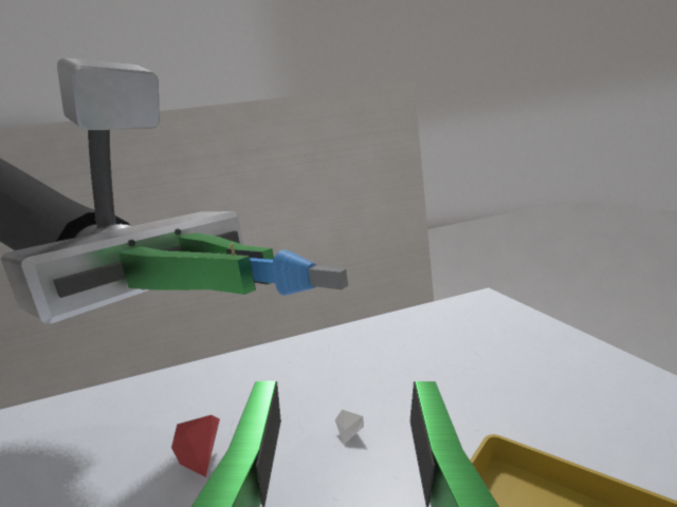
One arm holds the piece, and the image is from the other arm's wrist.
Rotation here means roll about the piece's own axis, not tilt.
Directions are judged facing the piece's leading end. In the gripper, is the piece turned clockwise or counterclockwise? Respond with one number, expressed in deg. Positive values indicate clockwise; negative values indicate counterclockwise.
-1
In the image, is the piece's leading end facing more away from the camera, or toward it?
toward
